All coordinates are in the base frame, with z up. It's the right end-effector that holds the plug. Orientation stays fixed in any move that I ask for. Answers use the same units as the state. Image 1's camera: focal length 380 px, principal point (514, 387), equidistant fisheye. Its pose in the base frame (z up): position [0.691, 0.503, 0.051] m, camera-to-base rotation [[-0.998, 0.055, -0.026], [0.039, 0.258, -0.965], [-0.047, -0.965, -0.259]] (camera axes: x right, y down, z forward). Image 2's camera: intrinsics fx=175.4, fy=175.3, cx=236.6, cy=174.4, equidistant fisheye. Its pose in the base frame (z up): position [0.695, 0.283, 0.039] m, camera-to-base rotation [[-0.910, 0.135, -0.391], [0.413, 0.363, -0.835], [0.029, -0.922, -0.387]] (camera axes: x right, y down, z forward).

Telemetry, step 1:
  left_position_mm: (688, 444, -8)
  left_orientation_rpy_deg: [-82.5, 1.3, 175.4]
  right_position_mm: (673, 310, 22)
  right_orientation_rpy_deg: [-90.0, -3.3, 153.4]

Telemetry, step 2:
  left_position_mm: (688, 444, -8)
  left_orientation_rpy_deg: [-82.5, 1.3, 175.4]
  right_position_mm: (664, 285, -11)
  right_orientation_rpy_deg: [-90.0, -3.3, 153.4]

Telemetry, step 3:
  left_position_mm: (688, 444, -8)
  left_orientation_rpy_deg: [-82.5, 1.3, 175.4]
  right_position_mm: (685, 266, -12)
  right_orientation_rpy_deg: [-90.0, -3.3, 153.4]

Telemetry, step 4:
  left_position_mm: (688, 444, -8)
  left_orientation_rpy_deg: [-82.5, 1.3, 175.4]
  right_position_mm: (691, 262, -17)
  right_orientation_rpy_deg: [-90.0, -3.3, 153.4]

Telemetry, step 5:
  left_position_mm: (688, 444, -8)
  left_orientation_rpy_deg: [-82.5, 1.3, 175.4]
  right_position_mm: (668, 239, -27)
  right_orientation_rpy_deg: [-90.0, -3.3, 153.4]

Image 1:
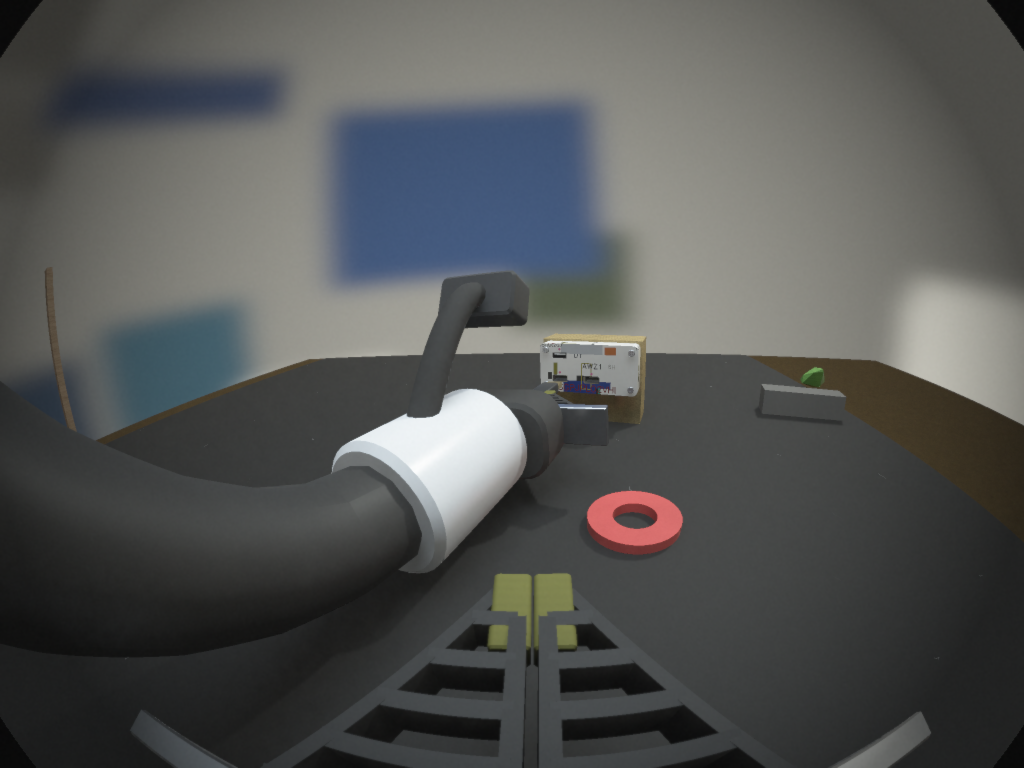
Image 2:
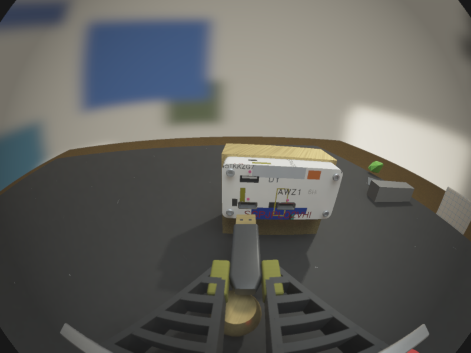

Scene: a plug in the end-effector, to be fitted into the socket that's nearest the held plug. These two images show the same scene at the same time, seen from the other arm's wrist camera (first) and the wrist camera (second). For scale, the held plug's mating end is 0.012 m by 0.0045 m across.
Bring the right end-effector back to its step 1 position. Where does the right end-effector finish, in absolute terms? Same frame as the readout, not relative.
(673, 310, 22)
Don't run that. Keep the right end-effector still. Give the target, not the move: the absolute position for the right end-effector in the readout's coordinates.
(668, 239, -27)
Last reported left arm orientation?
[-82.5, 1.3, 175.4]
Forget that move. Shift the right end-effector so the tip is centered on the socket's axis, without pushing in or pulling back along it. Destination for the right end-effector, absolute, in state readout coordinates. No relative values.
(667, 240, -24)
